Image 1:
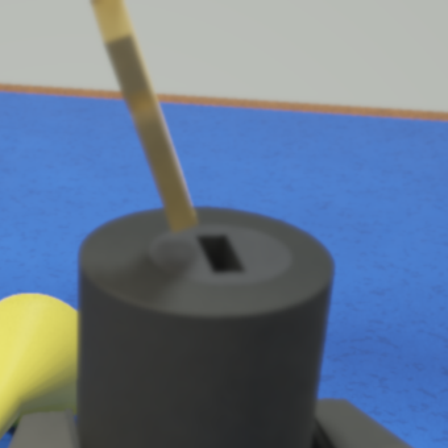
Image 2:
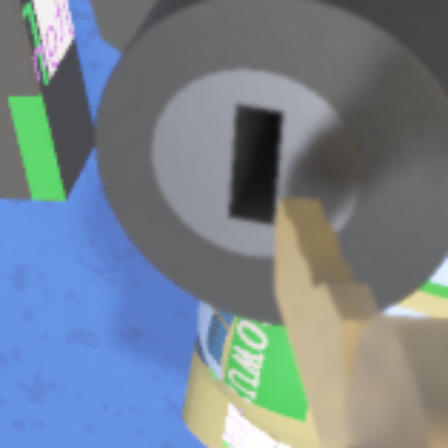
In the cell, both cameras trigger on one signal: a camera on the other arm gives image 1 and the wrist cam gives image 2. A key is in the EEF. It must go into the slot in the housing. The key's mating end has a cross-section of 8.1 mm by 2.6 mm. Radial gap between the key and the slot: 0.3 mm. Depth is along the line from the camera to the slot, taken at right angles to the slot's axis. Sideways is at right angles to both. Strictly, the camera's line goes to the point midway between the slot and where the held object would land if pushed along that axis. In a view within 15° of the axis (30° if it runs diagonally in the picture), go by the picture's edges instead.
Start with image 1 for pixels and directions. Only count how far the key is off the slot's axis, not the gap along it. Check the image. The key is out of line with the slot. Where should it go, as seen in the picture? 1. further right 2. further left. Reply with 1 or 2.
1
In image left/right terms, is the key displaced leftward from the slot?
Yes
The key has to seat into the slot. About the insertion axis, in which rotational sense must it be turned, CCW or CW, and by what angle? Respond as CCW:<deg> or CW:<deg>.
CCW:4
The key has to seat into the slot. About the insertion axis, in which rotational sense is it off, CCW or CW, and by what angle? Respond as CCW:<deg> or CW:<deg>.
CW:4
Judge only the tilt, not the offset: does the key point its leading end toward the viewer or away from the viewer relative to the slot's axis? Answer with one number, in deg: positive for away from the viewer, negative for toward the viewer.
11
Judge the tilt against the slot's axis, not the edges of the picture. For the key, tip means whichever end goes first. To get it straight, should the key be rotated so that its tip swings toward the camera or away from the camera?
Toward the camera
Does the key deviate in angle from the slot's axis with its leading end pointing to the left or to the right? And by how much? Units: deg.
right, 19°
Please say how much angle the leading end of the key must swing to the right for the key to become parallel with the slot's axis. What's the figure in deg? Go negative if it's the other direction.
-19
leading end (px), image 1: (183, 222)
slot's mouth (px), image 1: (219, 253)
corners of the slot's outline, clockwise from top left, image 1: (195, 236), (226, 235), (246, 272), (213, 274)
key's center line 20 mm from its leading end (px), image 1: (121, 41)
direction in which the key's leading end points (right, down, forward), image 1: [0.33, 0.74, 0.59]
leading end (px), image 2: (296, 215)
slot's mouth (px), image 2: (255, 165)
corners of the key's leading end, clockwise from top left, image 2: (280, 197), (319, 199), (313, 233), (274, 230)
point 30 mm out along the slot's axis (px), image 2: (128, 421)
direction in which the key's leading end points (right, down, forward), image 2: [-0.09, -0.45, 0.89]
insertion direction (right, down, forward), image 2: [0.27, -0.51, 0.82]
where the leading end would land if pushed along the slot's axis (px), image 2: (306, 194)
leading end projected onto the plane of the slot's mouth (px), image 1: (182, 248)
